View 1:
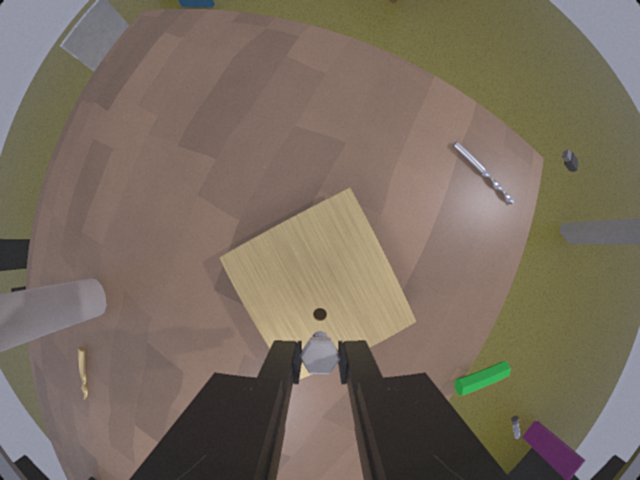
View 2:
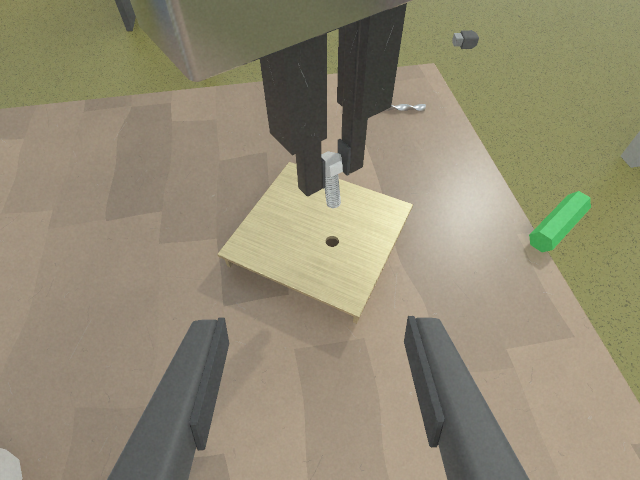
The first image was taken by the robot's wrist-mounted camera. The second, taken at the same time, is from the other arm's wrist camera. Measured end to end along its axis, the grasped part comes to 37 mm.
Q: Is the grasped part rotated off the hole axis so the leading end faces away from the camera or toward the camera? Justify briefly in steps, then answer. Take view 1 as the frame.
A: If it were straight, the grasped part would be seen about 23° from end-on
It's seen about 13° from end-on
Its tail end leans 23 - 13 = 10° toward the camera, so its leading end points away from the camera
Answer: away

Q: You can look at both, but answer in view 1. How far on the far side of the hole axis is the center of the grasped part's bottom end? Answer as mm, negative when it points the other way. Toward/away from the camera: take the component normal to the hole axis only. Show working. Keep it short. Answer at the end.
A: View 1: leading end at (319, 338), hole at (320, 314)
View 2: leading end at (333, 203), hole at (332, 241)
Let g be the gap along the axis, d the offset away from view 1's camera, and s the offset to the right in view 1
s ≈ -0.1 mm
In view 1 it looks 14.2 mm out along the axis: 0.3 g + 0.95 d = 14.2
In view 2 it looks 25.6 mm out along the axis: 0.59 g - 0.64 d + 0.5 s = 25.6
Solving: g = 44.5 mm, d = 0.9 mm
Answer: 0.9
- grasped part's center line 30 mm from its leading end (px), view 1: (319, 353)
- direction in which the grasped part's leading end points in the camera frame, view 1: [0.00, 0.16, 0.99]
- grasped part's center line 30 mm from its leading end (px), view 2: (329, 167)
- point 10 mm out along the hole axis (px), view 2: (332, 233)
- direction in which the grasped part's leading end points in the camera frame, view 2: [0.11, 0.69, 0.72]
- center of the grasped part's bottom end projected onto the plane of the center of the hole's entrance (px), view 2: (332, 242)
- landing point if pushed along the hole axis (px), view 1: (319, 315)
